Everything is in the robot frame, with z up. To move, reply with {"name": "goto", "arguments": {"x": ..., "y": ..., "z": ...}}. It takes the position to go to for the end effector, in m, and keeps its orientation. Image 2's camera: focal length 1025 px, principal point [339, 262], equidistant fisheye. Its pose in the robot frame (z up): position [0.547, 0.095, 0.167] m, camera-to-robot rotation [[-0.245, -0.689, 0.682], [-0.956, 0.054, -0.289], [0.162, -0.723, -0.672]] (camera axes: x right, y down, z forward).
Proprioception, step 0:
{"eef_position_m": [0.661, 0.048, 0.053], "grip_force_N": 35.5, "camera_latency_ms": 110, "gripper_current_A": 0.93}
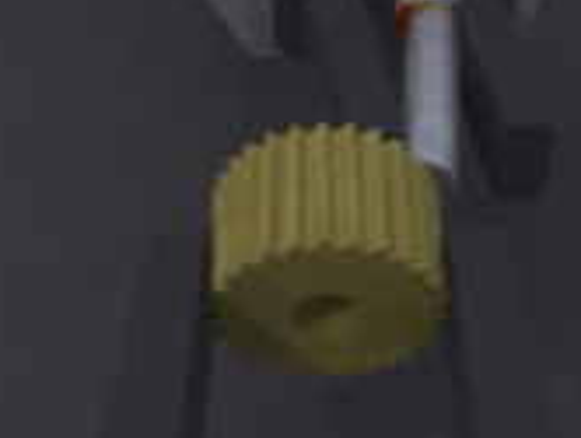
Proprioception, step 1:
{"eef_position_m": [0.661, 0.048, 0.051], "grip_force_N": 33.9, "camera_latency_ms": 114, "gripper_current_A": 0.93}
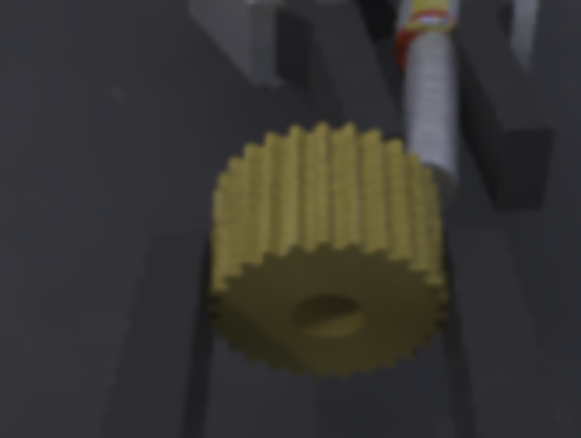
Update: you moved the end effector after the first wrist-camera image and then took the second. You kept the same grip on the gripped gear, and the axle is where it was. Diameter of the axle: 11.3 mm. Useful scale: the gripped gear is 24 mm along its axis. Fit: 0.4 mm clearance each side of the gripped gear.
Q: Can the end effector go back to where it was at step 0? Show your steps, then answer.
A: Now at [0.661, 0.048, 0.051]
Move by [0.000, 0.000, 0.002]
x: 0.661 + 0.000 = 0.661
y: 0.048 + 0.000 = 0.048
z: 0.051 + 0.002 = 0.053
=> {"name": "goto", "arguments": {"x": 0.661, "y": 0.048, "z": 0.053}}
